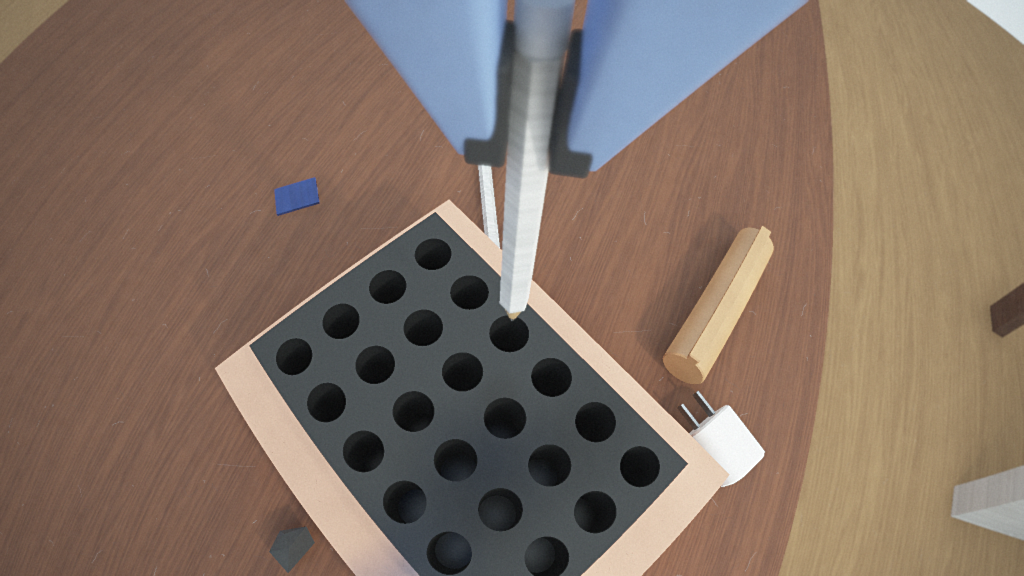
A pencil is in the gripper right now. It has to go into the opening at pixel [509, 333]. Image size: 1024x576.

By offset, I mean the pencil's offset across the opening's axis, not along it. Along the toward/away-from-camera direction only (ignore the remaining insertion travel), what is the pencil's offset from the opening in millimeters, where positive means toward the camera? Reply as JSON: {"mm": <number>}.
{"mm": 10.2}
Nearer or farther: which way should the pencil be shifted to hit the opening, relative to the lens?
Farther
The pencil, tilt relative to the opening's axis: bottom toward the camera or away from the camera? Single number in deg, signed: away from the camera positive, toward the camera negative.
-1
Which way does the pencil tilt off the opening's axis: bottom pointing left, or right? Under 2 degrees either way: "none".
none
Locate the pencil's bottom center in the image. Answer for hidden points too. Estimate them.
[512, 319]
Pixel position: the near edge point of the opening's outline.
[506, 352]
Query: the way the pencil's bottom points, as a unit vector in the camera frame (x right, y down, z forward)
[-0.04, 0.48, 0.88]
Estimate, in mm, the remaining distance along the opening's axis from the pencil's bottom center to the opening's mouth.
35.8 mm
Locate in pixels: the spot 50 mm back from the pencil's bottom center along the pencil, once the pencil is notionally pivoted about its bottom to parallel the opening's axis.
[525, 231]
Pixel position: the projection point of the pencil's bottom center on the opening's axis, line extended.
[515, 291]
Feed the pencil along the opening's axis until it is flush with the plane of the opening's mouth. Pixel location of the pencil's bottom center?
[506, 357]
